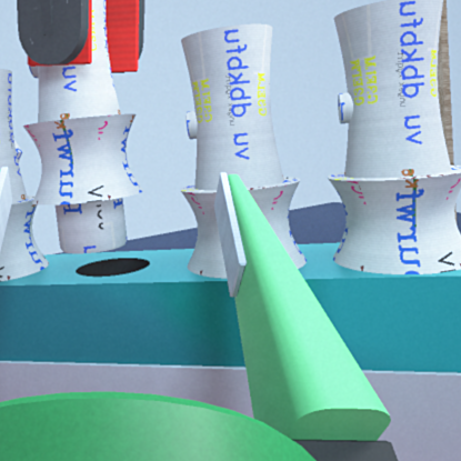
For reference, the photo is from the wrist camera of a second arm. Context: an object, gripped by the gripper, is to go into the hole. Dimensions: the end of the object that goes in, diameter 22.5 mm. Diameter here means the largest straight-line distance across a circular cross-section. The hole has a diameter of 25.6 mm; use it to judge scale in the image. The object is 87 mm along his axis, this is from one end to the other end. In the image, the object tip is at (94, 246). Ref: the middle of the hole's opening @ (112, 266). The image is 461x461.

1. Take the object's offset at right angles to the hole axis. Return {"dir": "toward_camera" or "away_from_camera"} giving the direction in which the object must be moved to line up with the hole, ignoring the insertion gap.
{"dir": "away_from_camera"}
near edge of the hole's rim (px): (114, 275)
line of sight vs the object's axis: 79°
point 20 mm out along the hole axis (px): (106, 208)
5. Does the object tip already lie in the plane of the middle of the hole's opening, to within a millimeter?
no
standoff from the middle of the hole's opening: 8.4 mm
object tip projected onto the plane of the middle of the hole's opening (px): (96, 270)
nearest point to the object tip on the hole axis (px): (110, 242)
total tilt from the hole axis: 0°
